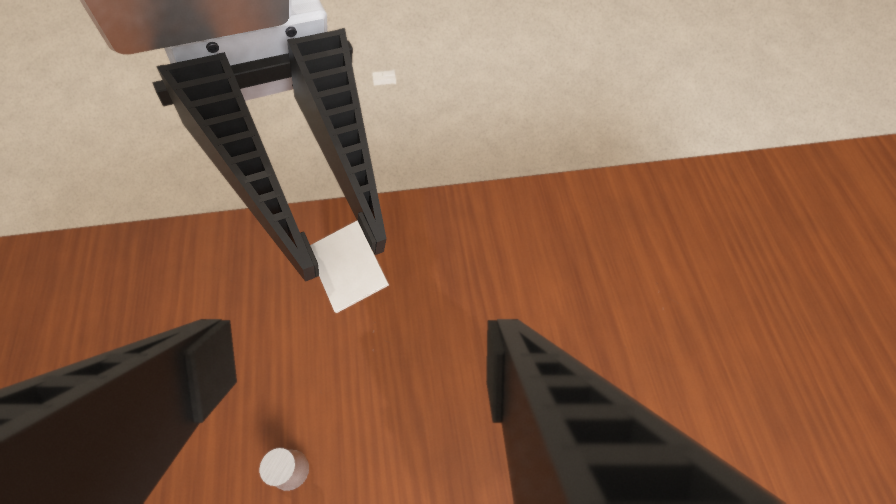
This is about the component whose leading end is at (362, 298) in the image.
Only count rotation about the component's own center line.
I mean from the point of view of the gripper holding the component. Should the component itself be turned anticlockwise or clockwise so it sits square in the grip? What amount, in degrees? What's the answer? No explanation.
19 degrees anticlockwise

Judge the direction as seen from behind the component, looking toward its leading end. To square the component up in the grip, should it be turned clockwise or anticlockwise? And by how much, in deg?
19 degrees anticlockwise

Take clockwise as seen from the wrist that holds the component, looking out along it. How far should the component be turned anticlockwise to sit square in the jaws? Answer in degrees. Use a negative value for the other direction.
+19

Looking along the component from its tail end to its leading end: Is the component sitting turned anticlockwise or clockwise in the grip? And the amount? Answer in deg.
19 degrees clockwise
